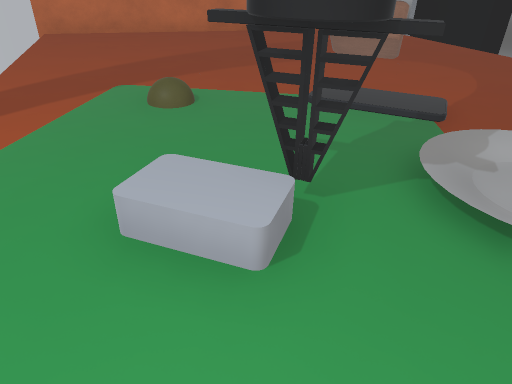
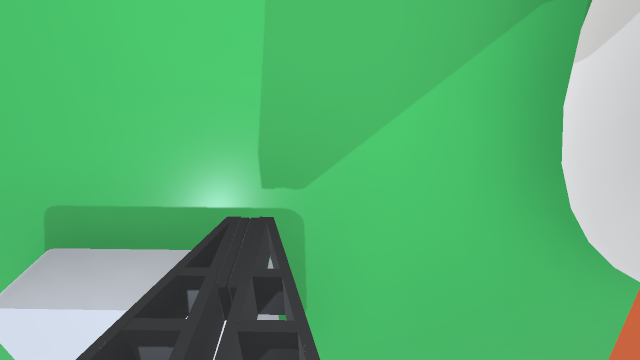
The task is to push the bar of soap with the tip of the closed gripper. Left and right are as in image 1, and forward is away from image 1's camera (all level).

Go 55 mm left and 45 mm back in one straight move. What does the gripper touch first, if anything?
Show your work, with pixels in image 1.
Path of the gripper's tip: (302, 176) to (207, 213)
Height above the table: 15 mm to 15 mm
After 18 mm, a finger hits the bar of soap at (275, 172).
Answer: The bar of soap
